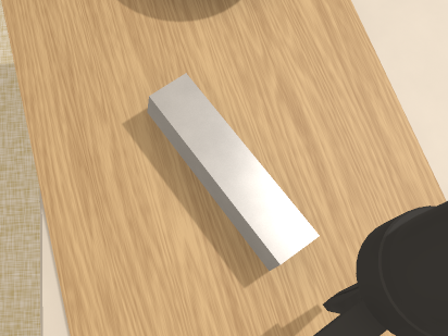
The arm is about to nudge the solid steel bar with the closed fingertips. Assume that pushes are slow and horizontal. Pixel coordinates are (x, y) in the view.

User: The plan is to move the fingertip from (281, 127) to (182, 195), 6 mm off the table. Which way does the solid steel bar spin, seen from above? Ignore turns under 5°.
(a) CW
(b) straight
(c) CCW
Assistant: c
